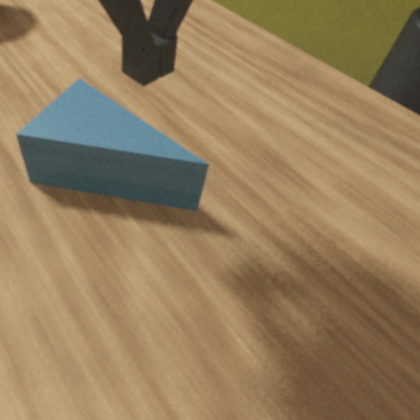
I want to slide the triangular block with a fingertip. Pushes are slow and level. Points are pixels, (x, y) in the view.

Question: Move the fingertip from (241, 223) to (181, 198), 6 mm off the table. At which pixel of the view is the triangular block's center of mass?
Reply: (99, 147)

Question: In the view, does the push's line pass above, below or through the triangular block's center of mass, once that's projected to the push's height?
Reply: Through it

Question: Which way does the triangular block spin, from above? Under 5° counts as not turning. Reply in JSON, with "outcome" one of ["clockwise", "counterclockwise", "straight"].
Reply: {"outcome": "straight"}
